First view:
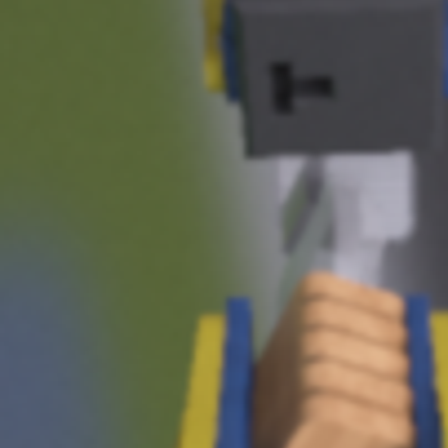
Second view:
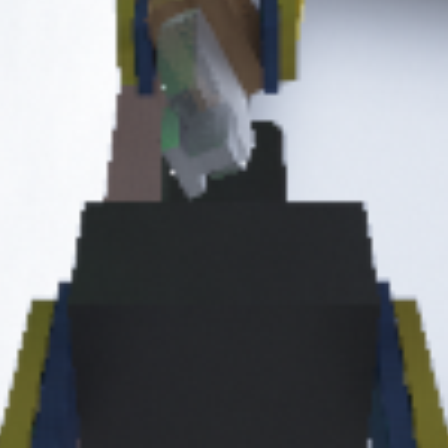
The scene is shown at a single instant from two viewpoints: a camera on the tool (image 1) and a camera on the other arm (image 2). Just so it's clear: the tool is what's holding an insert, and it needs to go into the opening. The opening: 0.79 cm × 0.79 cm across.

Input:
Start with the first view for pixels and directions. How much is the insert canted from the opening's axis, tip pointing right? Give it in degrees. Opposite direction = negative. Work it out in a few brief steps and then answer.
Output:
Tip at (324, 189)
30 mm back along its center line: (326, 360)
If it were straight, that would be at (326, 360)
The difference has a component of 0.0 px left
At about 10.3 px/mm, that's 0.0 / 10.3 = 0.0 mm
Its rear end leans asin(0.0 / 30) = 0° that way
So: 0
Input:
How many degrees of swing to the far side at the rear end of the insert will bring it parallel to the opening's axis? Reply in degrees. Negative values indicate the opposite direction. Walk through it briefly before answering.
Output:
If it were straight, the insert would be seen about 33° from end-on
It's seen about 33° from end-on
Its rear end leans 33 - 33 = 0°
So: 0
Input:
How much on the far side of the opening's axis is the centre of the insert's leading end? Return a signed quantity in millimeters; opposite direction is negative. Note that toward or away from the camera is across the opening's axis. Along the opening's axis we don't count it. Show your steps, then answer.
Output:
Tip at (324, 189), opening at (301, 90)
Gap along the axis ≈ 23.0 mm
Pushed straight in, it lands at (323, 90)
Its miss has a component of 0.2 px to the near side
Scale that way ≈ 6.89 px/mm
Offset = 0.2 / 6.89 = 0.0 mm
So: 0.0
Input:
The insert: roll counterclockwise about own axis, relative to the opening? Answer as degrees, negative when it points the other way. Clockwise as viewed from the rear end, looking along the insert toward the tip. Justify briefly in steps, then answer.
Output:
Across its tip, its midline runs from (294, 178) to (354, 199)
Matched to the opening, that would run from (292, 190) to (357, 187)
So it's rolled about 25° clockwise
So: -25
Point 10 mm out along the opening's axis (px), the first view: (300, 130)
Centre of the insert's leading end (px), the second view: (203, 163)
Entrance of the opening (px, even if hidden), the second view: (172, 284)
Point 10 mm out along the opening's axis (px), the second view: (175, 228)
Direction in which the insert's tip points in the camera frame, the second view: [0.00, 0.62, -0.79]
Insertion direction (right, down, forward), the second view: [0.00, 0.62, -0.79]
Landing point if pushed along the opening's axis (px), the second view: (200, 283)
